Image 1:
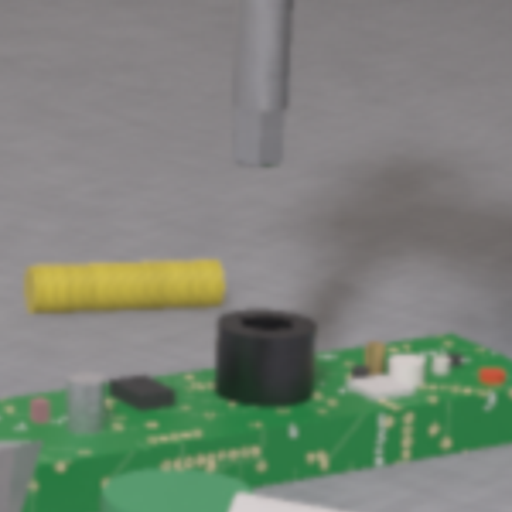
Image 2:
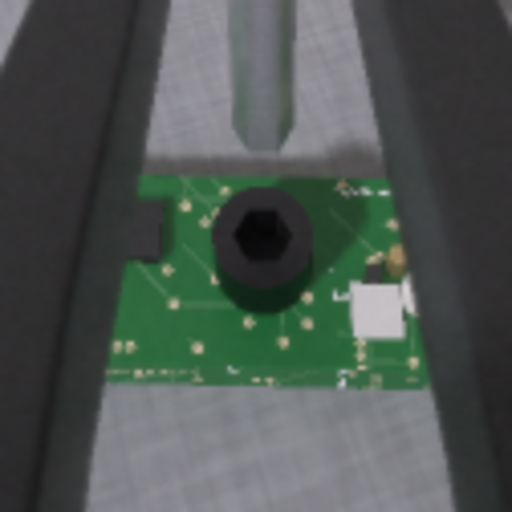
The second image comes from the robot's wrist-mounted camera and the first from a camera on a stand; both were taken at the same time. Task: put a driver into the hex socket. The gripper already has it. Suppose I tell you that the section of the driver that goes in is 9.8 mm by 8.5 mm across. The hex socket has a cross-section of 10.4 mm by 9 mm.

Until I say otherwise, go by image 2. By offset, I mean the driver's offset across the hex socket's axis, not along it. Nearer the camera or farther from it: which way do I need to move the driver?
Nearer the camera.
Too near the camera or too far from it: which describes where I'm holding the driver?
Too far from it.
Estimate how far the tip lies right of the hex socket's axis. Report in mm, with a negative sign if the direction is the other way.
0.4
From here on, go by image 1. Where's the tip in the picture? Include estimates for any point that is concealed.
(256, 162)
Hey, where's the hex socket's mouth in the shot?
(266, 323)
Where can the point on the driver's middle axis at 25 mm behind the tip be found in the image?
(263, 19)
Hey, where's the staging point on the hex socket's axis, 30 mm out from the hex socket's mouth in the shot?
(275, 156)
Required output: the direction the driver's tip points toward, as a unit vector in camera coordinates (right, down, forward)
[-0.06, 0.94, 0.34]
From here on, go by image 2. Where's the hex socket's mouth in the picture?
(262, 235)
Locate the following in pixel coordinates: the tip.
(263, 128)
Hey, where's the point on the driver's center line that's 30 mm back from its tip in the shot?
(261, 30)
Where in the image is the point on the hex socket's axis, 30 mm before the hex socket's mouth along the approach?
(261, 157)
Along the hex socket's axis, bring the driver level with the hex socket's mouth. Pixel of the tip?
(264, 201)
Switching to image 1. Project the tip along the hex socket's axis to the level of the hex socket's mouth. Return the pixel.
(249, 314)
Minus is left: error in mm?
-3.1 mm
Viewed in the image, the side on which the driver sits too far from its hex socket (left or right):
Left
